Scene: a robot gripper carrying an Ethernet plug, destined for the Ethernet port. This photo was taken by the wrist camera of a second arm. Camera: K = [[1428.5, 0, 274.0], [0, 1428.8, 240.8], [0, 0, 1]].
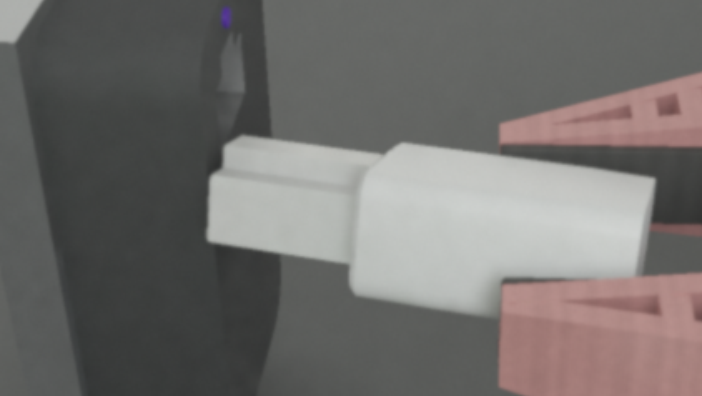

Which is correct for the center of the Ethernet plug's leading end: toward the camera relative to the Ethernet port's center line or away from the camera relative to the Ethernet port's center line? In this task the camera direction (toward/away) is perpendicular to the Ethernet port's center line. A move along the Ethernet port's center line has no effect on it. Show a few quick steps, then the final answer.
Tip at [228, 194], Ethernet port at [230, 93]
Gap along the axis ≈ 1.1 mm
Pushed straight in, it lands at [218, 193]
Its miss has a component of 8.1 px toward the camera
Scale that way ≈ 2.13 px/mm
Offset = 8.1 / 2.13 = 3.8 mm
So: toward

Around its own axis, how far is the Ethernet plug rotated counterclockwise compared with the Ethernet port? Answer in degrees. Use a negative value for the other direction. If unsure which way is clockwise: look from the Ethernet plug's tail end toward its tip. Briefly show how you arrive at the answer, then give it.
Across its tip, its midline runs from [226, 236] to [230, 151]
Matched to the Ethernet port, that would run from [231, 229] to [225, 157]
So it's rolled about 21° clockwise
So: -21

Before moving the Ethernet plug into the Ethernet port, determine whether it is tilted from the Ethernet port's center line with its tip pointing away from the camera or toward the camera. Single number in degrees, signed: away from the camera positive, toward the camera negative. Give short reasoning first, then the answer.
If it were straight, the Ethernet plug would be seen about 78° from end-on
It's seen about 71° from end-on
Its tail end leans 78 - 71 = 7° toward the camera, so its tip points away from the camera
So: 7

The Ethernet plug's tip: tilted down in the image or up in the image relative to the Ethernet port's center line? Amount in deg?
up, 5°

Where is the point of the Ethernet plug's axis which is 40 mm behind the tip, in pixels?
[638, 255]

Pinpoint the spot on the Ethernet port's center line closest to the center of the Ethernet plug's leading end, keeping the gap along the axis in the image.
[241, 93]

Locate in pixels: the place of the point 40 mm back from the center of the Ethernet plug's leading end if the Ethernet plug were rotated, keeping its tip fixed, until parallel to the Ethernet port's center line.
[641, 217]
